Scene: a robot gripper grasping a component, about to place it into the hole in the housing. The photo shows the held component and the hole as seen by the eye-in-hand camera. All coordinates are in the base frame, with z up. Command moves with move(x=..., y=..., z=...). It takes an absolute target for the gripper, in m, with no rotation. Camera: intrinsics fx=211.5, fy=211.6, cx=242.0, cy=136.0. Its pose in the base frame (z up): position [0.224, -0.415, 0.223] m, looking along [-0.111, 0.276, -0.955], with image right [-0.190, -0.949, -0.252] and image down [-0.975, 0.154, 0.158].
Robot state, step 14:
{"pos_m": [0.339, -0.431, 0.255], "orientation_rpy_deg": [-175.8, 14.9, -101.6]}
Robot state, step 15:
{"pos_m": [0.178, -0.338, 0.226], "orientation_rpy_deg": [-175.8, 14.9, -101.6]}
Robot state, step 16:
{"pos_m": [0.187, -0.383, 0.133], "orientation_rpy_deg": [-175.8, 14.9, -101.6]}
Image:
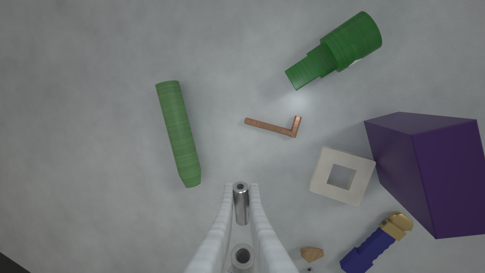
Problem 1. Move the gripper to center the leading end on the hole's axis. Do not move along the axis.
move(x=0.184, y=-0.384, z=0.137)
